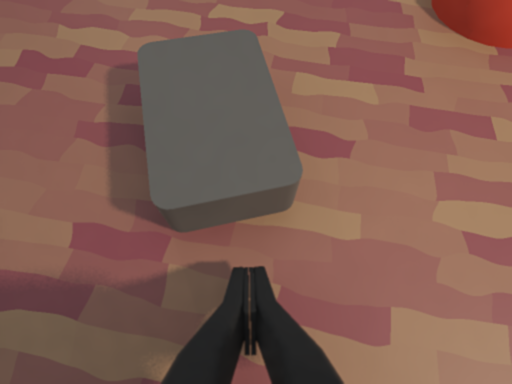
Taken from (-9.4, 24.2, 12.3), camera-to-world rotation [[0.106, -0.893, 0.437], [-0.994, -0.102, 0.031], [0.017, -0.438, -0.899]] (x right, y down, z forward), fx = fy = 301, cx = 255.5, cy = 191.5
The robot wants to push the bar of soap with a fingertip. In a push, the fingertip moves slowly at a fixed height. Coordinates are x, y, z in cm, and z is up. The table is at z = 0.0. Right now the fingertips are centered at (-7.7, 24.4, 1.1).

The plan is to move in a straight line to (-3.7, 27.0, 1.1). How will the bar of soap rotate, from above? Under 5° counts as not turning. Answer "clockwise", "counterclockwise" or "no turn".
clockwise

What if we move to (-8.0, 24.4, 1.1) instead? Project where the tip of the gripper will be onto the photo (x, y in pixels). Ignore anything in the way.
(248, 292)

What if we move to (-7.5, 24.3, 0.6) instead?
(251, 281)

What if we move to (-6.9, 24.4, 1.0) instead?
(251, 263)

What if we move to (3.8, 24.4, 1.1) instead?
(274, 59)
